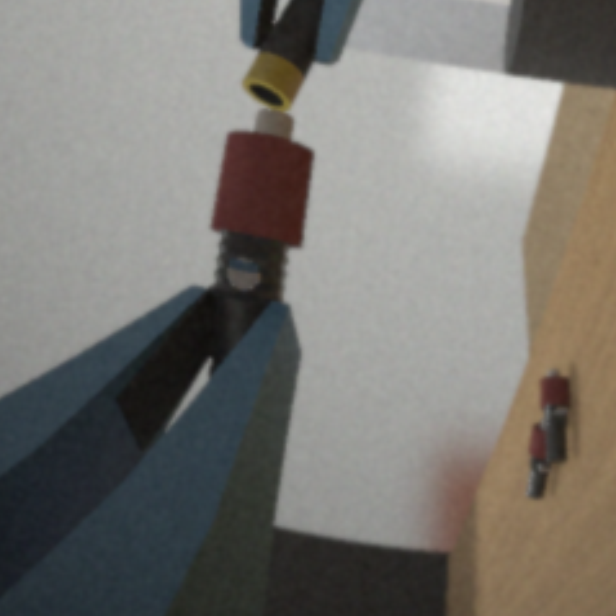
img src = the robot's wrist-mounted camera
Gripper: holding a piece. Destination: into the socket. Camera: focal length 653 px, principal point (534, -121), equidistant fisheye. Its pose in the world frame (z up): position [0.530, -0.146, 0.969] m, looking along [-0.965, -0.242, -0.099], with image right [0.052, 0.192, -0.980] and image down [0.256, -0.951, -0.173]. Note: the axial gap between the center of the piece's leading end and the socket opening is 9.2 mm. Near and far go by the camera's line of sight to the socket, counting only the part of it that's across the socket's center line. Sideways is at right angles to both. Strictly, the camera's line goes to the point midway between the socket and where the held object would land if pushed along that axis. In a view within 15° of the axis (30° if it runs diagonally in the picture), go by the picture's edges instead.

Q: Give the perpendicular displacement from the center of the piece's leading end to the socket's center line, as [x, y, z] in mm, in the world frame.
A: [-7.2, -11.6, 8.3]
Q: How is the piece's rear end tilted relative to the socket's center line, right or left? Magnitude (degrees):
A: right, 16°
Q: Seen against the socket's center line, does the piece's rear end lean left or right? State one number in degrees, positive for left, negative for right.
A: -16
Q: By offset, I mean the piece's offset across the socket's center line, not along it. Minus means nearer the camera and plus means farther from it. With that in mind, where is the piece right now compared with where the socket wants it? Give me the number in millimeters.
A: -15.6 mm
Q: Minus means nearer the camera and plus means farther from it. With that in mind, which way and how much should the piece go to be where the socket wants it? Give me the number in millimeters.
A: +15.6 mm
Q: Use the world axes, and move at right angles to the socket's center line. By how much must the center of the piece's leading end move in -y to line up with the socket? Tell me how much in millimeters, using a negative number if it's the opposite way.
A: 11.6
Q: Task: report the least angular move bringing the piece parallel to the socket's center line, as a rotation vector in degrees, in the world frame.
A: [-7, -11, 10]
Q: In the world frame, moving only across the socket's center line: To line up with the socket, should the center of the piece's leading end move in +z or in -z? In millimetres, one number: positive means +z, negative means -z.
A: 8.3
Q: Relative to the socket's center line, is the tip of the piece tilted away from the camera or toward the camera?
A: toward
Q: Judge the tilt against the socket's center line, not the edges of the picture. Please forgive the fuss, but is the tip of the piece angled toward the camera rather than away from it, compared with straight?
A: Yes
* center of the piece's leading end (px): (276, 115)
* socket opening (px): (266, 95)
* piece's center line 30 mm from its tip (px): (251, 277)
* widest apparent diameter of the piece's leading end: 39 px
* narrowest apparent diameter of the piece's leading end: 11 px
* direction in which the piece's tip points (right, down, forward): [0.01, -0.77, 0.63]
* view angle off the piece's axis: 74°
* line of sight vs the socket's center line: 67°
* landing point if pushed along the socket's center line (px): (296, 75)
